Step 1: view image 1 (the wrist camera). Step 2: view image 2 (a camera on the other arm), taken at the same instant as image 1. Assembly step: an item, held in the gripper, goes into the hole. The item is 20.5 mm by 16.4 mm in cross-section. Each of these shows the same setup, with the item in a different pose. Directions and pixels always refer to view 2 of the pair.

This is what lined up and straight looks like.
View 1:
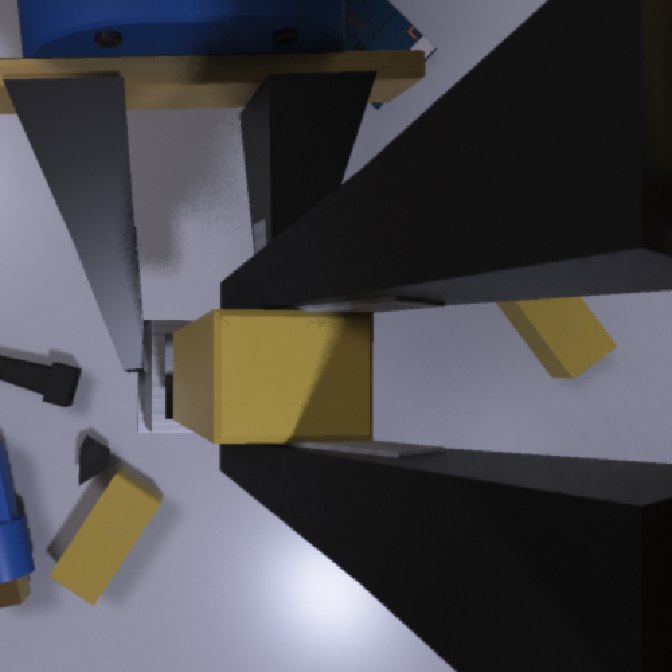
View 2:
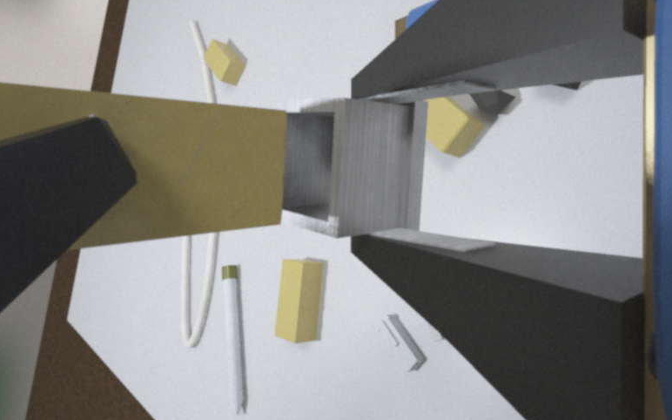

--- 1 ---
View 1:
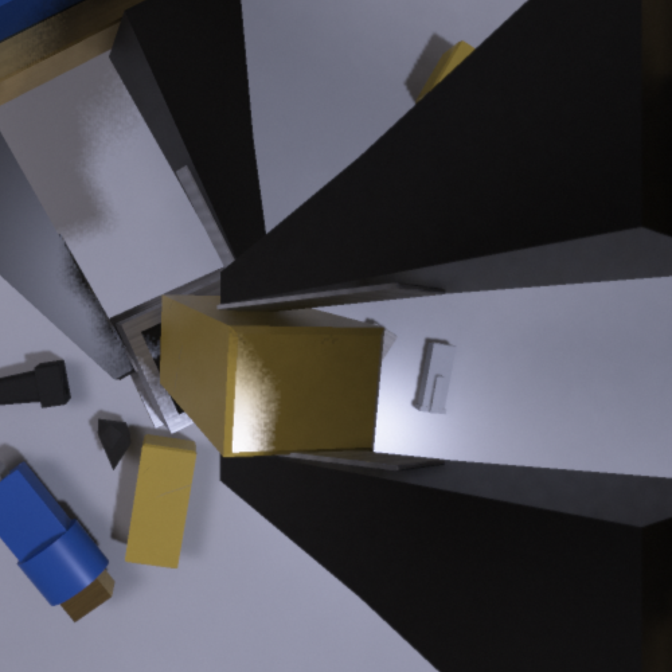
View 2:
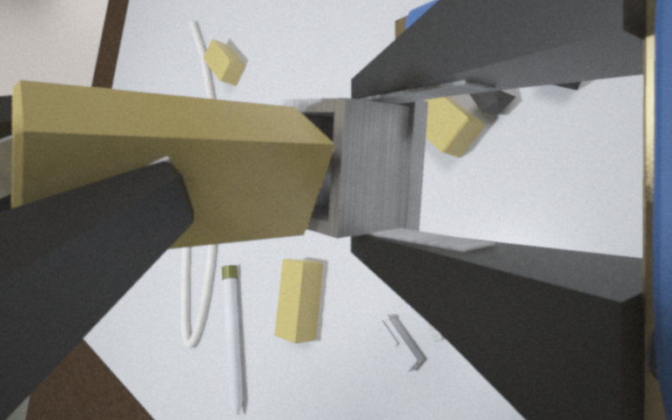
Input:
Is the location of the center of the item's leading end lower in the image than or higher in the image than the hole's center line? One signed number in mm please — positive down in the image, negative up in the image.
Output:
1.3

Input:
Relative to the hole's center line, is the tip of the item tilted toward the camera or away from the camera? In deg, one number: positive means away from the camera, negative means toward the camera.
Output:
-7

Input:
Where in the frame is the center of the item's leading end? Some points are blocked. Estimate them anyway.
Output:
[302, 170]

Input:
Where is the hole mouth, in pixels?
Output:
[303, 163]

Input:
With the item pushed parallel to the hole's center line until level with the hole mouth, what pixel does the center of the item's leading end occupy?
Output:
[308, 169]

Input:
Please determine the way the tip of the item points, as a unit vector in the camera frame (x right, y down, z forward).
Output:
[0.80, 0.00, 0.61]

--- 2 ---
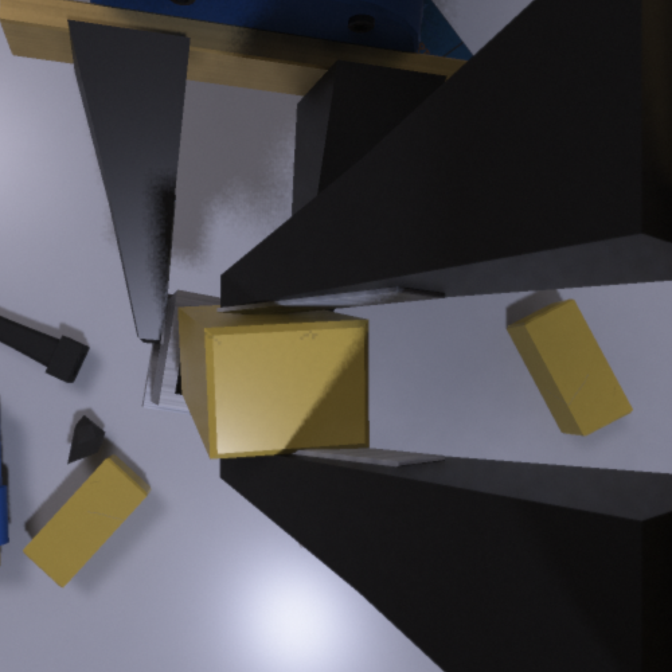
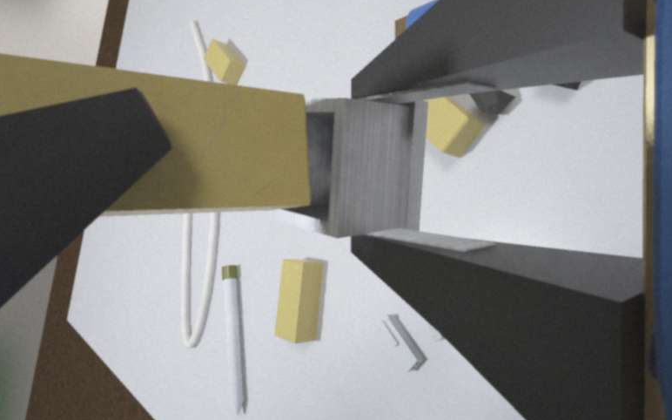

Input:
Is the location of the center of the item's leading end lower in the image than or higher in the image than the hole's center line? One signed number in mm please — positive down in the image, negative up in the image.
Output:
-1.6

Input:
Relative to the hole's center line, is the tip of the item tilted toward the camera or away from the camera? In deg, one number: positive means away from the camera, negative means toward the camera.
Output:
-9

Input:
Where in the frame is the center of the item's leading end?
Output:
[289, 155]

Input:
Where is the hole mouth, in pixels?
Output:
[303, 163]

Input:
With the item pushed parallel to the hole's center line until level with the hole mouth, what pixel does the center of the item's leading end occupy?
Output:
[309, 156]

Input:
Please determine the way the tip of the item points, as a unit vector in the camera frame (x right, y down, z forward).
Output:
[0.81, 0.02, 0.58]
